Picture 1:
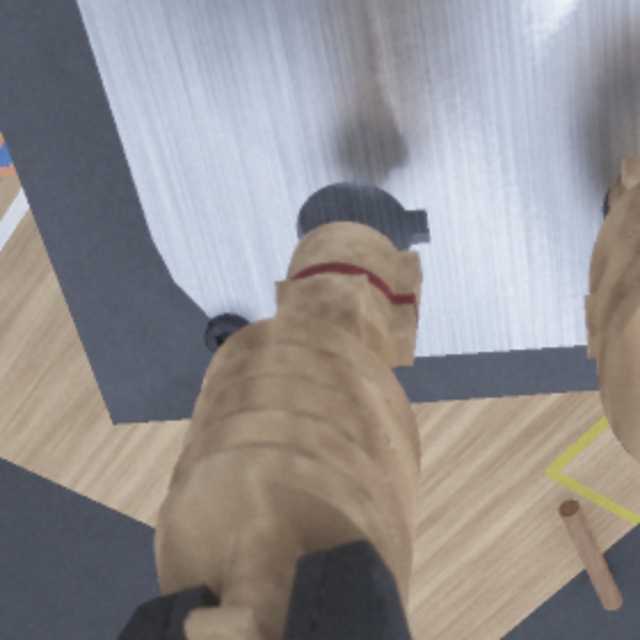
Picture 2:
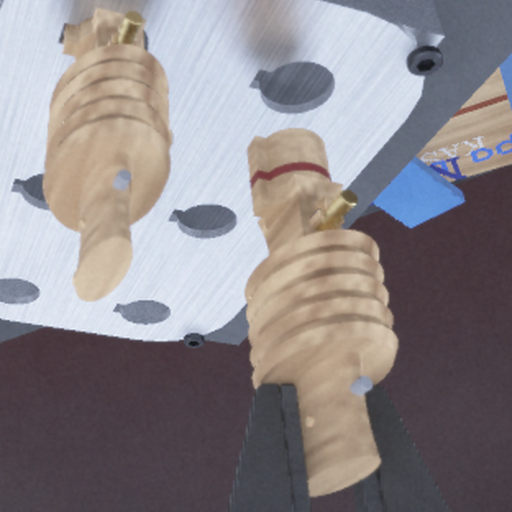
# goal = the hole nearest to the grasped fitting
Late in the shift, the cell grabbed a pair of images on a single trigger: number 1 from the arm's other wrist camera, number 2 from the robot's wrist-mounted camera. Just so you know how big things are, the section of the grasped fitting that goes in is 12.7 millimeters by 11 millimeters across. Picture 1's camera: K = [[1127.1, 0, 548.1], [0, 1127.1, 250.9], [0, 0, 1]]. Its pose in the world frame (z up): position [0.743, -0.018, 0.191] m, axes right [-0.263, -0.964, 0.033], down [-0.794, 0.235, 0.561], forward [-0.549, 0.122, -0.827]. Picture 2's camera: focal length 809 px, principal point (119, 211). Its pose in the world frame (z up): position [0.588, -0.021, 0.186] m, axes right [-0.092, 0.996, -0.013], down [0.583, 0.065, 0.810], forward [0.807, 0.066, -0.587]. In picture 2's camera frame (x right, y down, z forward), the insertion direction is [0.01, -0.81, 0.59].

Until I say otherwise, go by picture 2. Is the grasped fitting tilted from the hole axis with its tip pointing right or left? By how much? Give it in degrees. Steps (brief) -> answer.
Tip at (290, 149)
50 mm back along its center line: (334, 449)
If it were straight, that would be at (334, 449)
The difference has a component of 0.2 px right
At about 8.07 px/mm, that's 0.2 / 8.07 = 0.0 mm
Its rear end leans asin(0.0 / 50) = 0° that way
Answer: 0°
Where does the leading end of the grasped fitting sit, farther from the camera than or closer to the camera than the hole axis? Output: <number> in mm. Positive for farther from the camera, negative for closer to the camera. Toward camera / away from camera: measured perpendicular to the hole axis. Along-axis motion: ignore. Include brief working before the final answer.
Picture 2: tip at (290, 149), hole at (297, 88)
Picture 1: tip at (347, 266), hole at (354, 231)
Let g be the gap along the axis, d the offset away from picture 2's camera, and s the offset to the right in picture 2
s ≈ -2.5 mm
In picture 2 it looks 9.5 mm out along the axis: 0.72 g + 0.69 d + 0.01 s = 9.5
In picture 1 it looks 3.5 mm out along the axis: 0.56 g - 0.52 d + 0.64 s = 3.5
Solving: g = 11.1 mm, d = 2.2 mm
Answer: 2.2
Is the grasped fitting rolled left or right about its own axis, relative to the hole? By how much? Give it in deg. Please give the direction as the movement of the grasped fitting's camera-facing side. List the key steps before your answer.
Across its tip, its midline runs from (256, 141) to (323, 156)
Matched to the hole, that would run from (256, 141) to (323, 156)
So it's rolled about 0°
Answer: 0°
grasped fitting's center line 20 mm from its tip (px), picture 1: (320, 403)
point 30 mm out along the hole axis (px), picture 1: (316, 422)
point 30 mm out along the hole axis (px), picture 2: (320, 235)
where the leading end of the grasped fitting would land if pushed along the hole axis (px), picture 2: (283, 99)
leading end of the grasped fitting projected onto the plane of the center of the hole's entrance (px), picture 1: (359, 206)
